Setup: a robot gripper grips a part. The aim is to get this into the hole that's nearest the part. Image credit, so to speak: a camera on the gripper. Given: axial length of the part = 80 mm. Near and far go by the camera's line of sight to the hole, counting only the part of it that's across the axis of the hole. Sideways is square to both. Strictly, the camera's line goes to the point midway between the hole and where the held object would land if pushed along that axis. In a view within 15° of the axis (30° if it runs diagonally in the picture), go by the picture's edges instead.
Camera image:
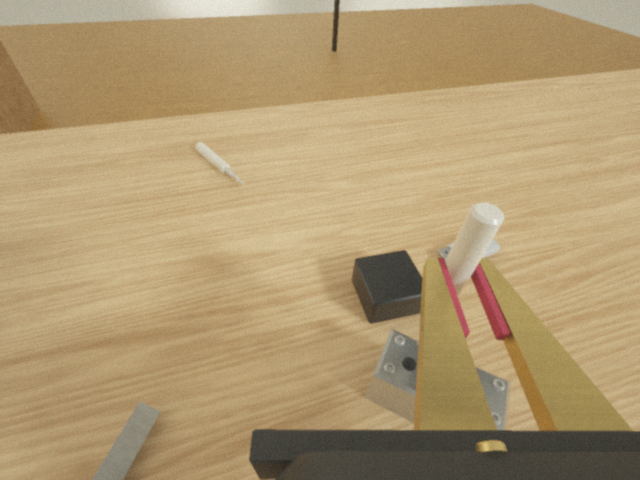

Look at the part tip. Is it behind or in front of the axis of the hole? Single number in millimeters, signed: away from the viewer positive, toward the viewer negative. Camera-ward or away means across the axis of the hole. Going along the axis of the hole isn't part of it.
6.8
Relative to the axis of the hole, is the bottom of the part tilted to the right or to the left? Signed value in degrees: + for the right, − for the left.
0
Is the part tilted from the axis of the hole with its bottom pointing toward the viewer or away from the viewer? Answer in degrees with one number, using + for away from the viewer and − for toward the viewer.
0
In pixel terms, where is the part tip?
[418, 343]
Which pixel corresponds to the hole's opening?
[409, 363]
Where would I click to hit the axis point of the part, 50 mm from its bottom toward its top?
[453, 276]
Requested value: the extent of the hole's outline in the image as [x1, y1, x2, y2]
[402, 357, 416, 371]
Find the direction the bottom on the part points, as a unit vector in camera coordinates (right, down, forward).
[-0.03, 0.69, 0.72]
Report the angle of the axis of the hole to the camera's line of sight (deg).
29°
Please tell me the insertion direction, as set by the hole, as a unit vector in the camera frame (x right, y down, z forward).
[-0.03, 0.70, 0.71]
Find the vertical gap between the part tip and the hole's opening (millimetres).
7.7 mm
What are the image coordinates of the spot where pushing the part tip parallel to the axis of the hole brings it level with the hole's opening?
[414, 351]
